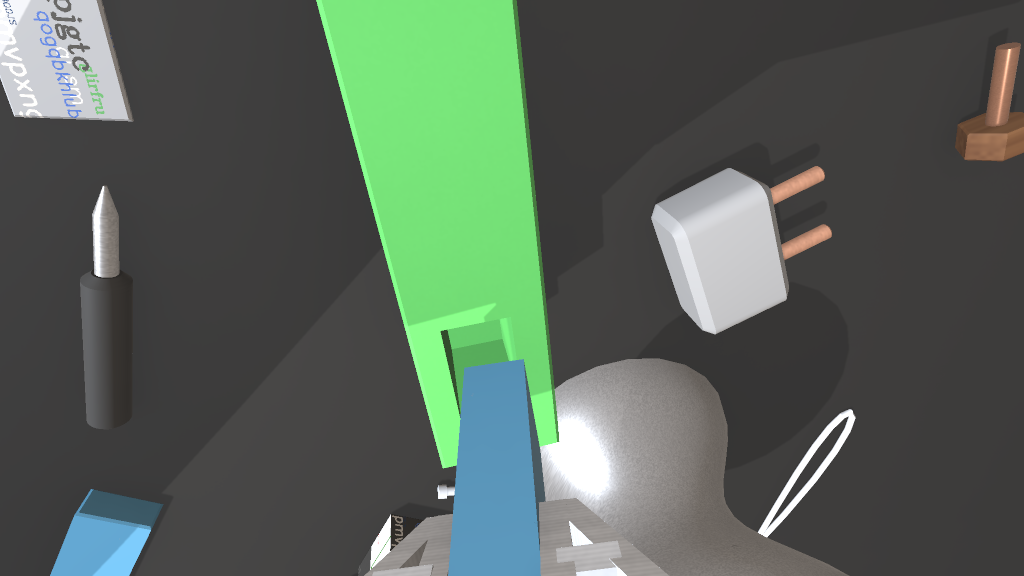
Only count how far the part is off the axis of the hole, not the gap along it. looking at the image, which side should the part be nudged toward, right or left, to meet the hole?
left
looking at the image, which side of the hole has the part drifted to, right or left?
right
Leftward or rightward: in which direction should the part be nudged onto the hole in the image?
Leftward
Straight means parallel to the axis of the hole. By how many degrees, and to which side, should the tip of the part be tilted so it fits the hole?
8° to the left
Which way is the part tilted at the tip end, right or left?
Right
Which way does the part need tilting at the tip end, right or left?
Left
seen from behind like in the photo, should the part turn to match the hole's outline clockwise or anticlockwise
clockwise
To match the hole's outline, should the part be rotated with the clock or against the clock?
with
